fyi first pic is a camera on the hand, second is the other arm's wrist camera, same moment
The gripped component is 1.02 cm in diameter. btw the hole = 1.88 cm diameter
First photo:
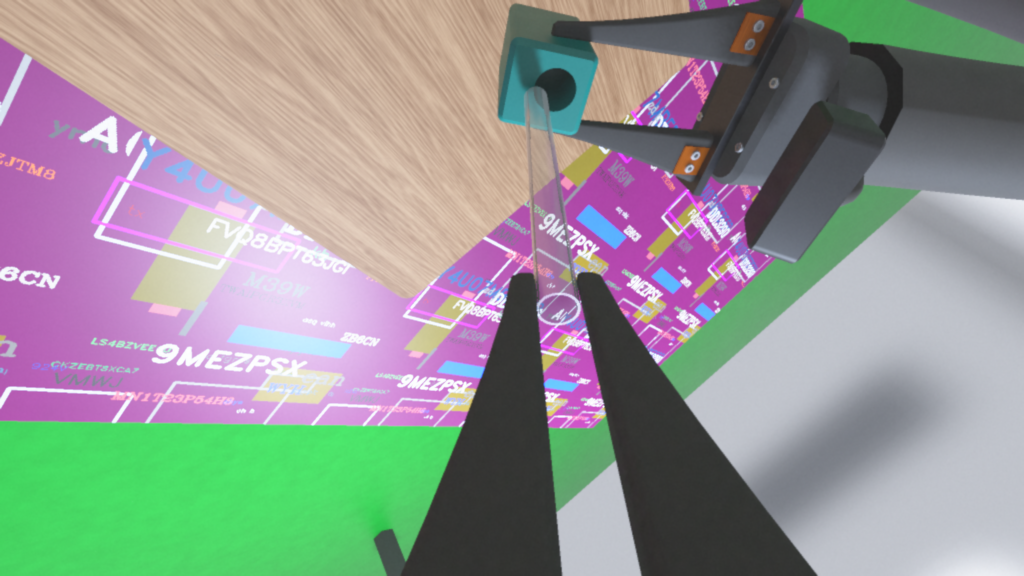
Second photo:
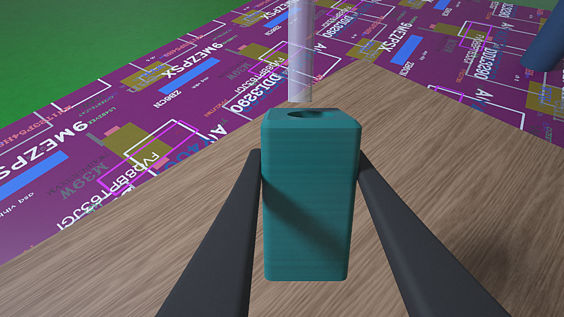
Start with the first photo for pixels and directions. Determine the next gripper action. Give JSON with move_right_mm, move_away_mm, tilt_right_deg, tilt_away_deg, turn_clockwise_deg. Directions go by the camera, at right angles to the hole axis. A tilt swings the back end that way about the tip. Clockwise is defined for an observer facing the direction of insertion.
{"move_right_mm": 8.9, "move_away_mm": -0.1, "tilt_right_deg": 0, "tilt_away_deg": 0, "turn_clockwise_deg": 0}
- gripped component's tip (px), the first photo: (535,98)
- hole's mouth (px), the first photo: (555,90)
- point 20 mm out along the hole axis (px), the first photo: (558,107)
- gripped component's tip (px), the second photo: (300,101)
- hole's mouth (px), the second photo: (310,114)
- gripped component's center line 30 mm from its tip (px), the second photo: (301,22)
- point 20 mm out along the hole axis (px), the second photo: (312,60)
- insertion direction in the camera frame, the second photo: [0.00, 0.95, 0.32]
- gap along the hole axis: 4 mm
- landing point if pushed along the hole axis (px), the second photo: (299,111)
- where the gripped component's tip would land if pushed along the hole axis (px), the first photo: (535,95)
